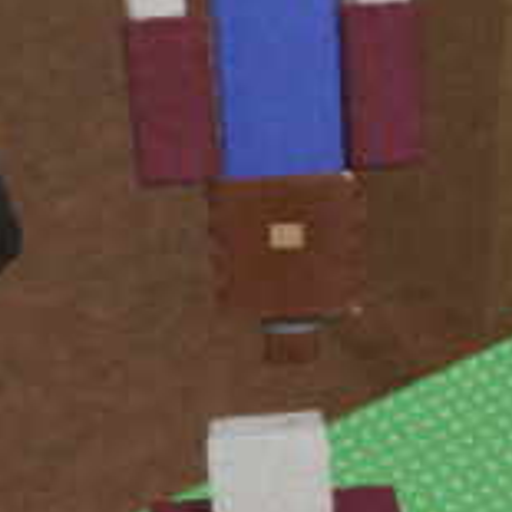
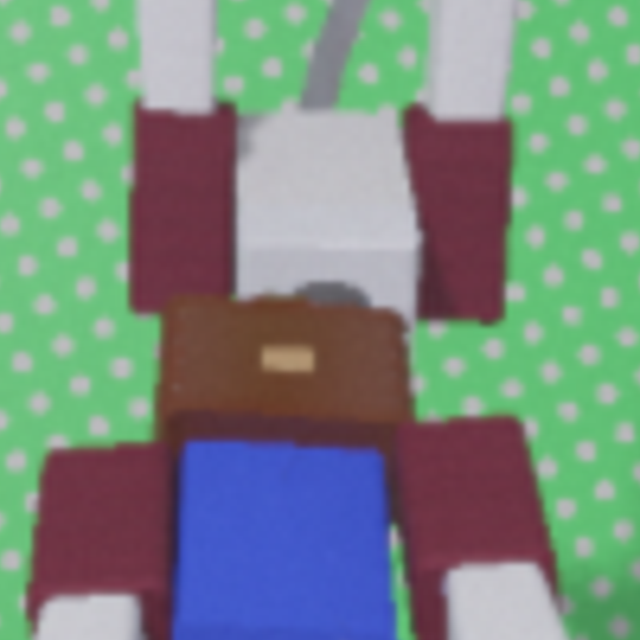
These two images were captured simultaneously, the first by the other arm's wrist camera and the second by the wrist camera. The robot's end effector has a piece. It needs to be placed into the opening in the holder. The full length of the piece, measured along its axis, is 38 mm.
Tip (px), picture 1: [294, 362]
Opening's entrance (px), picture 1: [265, 424]
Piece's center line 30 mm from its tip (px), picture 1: [278, 64]
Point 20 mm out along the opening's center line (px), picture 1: [249, 240]
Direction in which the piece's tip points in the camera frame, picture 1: [0.06, 0.97, 0.24]
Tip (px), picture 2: [280, 320]
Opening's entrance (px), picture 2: [327, 311]
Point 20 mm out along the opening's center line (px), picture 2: [342, 454]
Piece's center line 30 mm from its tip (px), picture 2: [283, 575]
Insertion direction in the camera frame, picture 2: [-0.04, -0.51, 0.86]
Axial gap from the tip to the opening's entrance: 7 mm
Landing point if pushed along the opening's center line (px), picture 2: [277, 273]
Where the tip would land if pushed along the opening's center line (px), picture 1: [299, 427]
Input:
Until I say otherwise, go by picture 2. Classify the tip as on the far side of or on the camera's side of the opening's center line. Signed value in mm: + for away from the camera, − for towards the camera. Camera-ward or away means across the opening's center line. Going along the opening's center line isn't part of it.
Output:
-3
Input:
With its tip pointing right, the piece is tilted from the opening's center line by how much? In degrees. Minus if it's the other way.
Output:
+2
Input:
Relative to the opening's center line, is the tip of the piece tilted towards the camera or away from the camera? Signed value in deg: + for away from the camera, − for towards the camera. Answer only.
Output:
-1
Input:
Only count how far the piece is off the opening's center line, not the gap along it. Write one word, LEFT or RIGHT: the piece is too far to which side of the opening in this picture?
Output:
LEFT
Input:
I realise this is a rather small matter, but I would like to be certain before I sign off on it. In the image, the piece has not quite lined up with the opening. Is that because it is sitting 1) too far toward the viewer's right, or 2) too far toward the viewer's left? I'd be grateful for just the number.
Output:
2
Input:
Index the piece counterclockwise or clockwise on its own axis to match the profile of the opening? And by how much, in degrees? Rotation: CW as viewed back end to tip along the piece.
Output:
Counterclockwise, 3°
